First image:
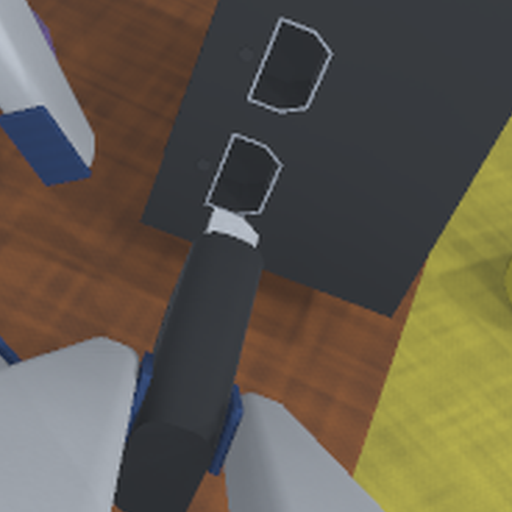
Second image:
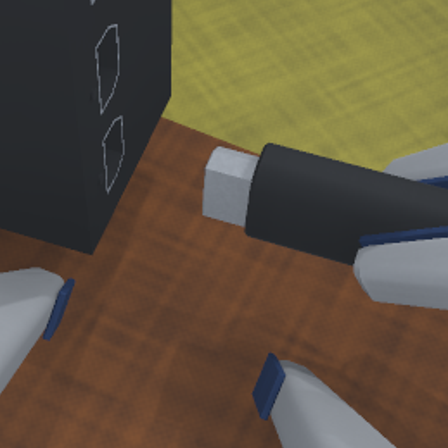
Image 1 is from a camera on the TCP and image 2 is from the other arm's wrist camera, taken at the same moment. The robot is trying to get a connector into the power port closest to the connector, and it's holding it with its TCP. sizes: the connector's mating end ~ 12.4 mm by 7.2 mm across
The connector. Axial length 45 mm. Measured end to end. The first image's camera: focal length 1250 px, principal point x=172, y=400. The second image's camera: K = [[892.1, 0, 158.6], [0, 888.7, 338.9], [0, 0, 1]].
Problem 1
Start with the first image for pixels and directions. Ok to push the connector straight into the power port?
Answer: Yes. It's lined up and straight, so guide it straight in.
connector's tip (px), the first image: x=225, y=248
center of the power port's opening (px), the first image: x=245, y=179
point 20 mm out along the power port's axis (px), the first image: x=222, y=256
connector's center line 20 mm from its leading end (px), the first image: x=199, y=338
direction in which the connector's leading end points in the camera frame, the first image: [0.20, -0.68, 0.71]
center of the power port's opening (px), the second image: x=114, y=151
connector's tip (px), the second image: x=209, y=177
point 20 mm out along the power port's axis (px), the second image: x=220, y=180
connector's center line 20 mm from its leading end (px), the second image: x=320, y=207
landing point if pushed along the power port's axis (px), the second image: x=114, y=151
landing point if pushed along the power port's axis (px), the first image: x=245, y=179

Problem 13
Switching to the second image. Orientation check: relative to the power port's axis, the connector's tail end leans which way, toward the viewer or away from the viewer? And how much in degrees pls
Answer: 0 deg
